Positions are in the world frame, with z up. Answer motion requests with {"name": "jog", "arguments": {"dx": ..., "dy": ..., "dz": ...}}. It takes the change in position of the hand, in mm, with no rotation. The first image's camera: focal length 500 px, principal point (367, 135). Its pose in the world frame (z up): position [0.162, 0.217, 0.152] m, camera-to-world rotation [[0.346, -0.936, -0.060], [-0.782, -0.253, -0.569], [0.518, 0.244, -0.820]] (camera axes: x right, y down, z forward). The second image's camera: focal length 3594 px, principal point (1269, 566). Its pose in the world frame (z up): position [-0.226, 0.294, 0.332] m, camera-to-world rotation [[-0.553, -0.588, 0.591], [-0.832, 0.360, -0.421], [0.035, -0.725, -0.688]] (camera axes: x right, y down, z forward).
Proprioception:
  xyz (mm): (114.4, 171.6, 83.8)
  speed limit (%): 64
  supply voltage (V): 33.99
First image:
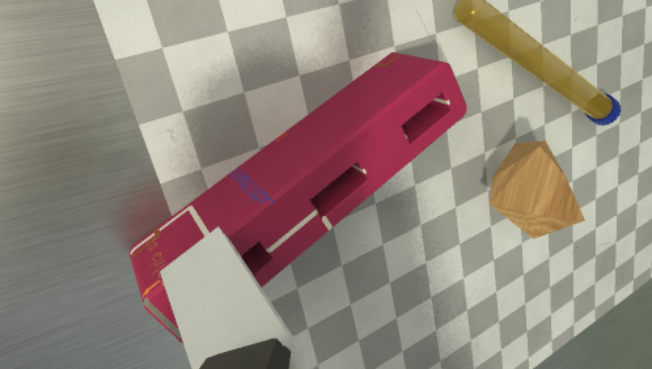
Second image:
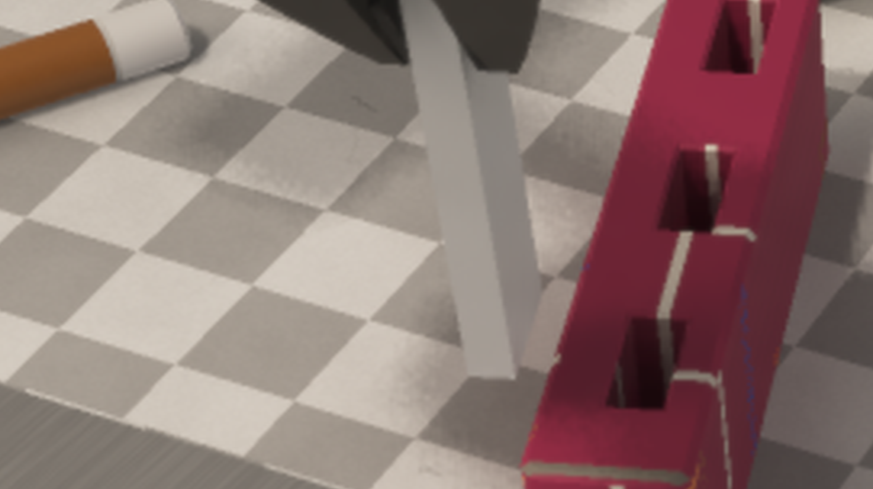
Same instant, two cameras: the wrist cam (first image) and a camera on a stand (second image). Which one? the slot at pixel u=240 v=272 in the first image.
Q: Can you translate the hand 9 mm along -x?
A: {"name": "jog", "arguments": {"dx": -9.0, "dy": 0.0, "dz": 0.0}}
